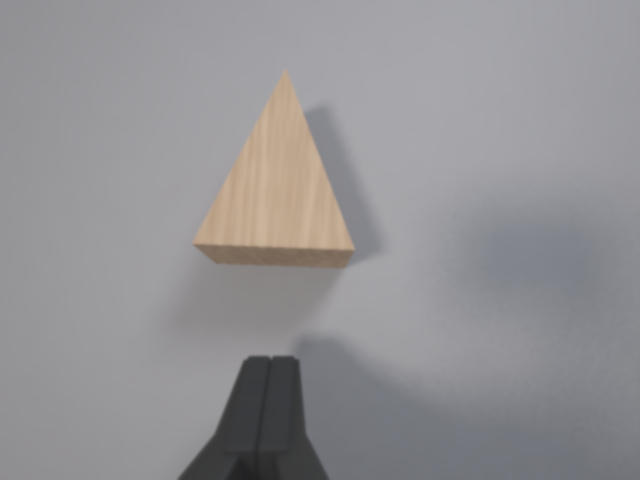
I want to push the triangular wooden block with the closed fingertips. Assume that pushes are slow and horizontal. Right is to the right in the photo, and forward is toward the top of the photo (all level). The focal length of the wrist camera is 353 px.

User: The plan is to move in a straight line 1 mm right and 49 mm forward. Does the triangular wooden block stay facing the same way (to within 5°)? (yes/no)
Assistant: yes

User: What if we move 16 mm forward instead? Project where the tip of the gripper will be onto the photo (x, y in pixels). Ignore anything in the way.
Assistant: (274, 334)
